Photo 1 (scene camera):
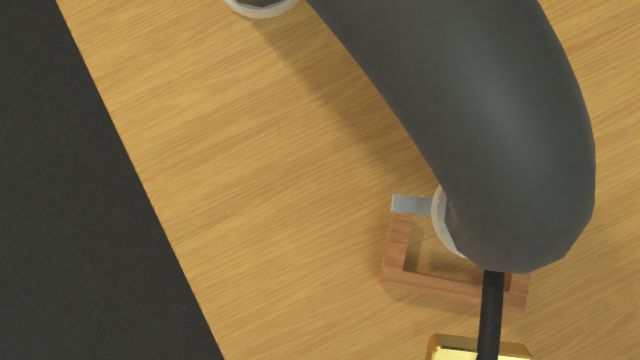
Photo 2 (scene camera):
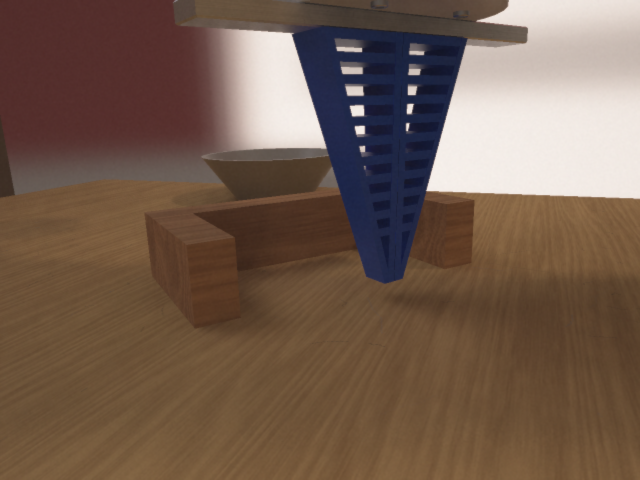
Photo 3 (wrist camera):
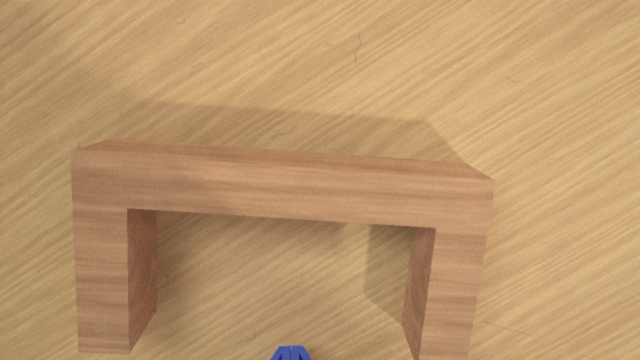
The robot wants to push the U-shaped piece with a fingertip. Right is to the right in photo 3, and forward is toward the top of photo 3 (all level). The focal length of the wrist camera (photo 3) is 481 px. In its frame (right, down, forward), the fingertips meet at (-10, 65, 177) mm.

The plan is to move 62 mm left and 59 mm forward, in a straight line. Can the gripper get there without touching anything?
No

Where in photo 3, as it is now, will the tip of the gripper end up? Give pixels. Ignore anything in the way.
(104, 204)

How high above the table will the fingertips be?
8 mm
